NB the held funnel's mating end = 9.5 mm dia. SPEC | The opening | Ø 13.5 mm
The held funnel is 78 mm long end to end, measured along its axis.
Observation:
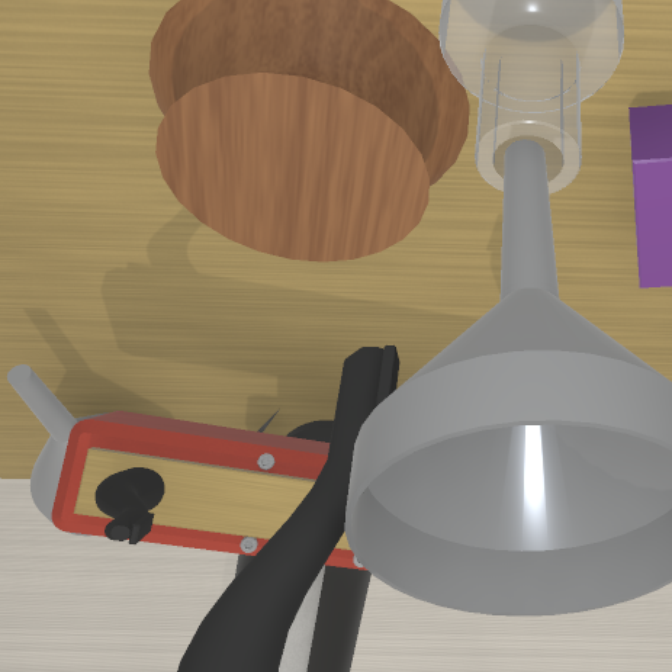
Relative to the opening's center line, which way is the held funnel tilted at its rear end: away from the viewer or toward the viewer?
Toward
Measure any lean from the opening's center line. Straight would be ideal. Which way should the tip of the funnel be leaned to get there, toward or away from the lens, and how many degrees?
Toward the lens, 7°
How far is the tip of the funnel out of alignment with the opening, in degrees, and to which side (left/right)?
2 degrees, left
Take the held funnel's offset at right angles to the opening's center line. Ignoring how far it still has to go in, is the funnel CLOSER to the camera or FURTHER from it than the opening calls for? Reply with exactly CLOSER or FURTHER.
CLOSER
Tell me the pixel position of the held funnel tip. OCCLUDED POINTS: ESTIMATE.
(524, 156)
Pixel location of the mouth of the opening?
(528, 161)
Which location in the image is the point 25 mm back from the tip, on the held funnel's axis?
(527, 247)
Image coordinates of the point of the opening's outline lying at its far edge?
(527, 186)
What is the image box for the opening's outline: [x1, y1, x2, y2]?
[492, 135, 563, 186]
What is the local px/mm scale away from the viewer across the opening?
3.8
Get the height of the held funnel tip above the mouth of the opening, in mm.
0.8 mm
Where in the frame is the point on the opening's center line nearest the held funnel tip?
(528, 164)
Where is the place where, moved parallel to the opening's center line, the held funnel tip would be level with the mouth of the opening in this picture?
(524, 153)
